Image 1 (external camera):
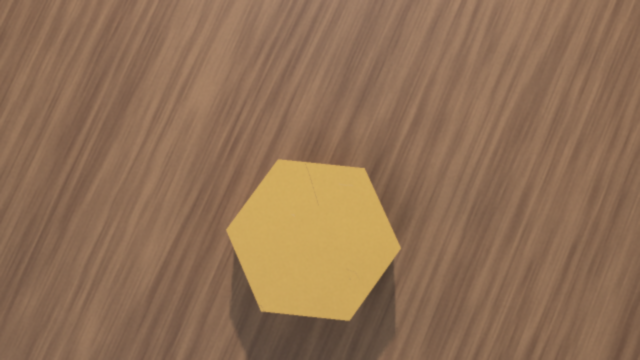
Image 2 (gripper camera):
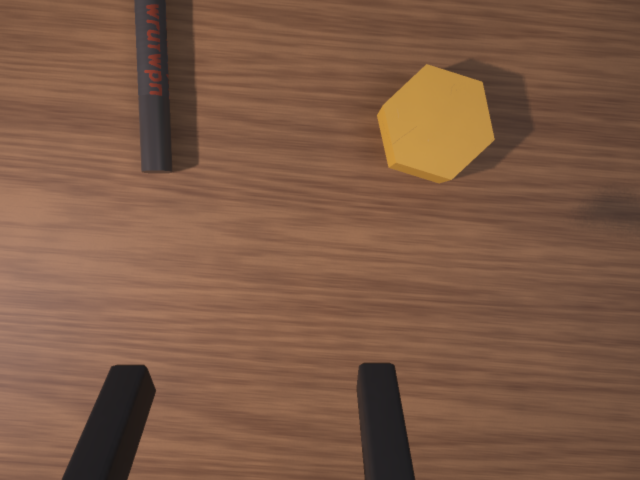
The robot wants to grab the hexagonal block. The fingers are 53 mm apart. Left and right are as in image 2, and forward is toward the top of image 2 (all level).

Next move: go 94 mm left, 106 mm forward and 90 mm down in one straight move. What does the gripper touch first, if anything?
Nothing
